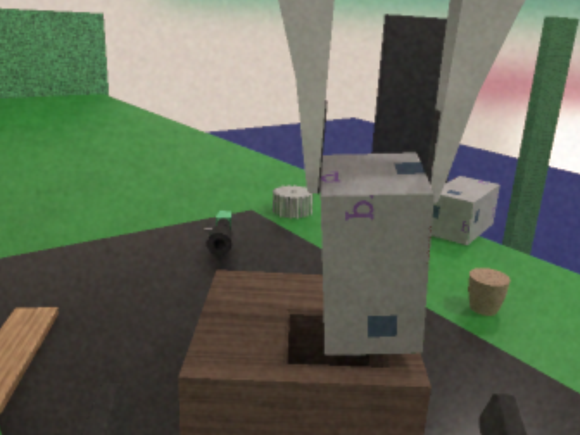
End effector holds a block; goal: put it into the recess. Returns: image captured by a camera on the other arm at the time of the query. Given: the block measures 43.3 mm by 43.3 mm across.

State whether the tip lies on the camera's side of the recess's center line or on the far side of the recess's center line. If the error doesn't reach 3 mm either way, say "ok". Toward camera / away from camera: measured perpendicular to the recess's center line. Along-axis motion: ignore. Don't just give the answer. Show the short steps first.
Tip at x=369, y=324, recess at x=334, y=335
Gap along the axis ≈ 8.9 mm
Pushed straight in, it lands at x=368, y=339
Its miss has a component of 0.1 px towards the camera
Scale that way ≈ 1.13 px/mm
Offset = 0.1 / 1.13 = 0.1 mm
=> ok

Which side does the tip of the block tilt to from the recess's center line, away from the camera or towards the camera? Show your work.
If it were straight, the block would be seen about 59° from end-on
It's seen about 52° from end-on
Its upper end leans 59 - 52 = 7° towards the camera, so its tip points away from the camera
=> Away

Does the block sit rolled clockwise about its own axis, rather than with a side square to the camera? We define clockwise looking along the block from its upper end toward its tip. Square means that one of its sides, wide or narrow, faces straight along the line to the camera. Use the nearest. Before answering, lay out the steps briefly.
Across its tip, its midline runs from x=325, y=324 to x=413, y=323
Square to the camera, that would run from x=325, y=322 to x=414, y=325
So it's rolled about 5° counterclockwise
=> No

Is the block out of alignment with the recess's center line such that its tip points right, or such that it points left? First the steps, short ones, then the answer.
Tip at x=369, y=324
50 mm back along its center line: x=371, y=233
If it were straight, that would be at x=379, y=227
The difference has a component of 8.2 px left
At about 2.26 px/mm, that's 8.2 / 2.26 = 3.6 mm
Its upper end leans asin(3.6 / 50) = 4° that way, so its tip points right
=> Right
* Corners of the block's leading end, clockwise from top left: x=325, y=298, x=407, y=297, x=421, y=353, x=325, y=354
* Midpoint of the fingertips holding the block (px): x=371, y=196
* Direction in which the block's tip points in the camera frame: [0.03, 0.89, 0.45]
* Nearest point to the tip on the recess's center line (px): x=335, y=320
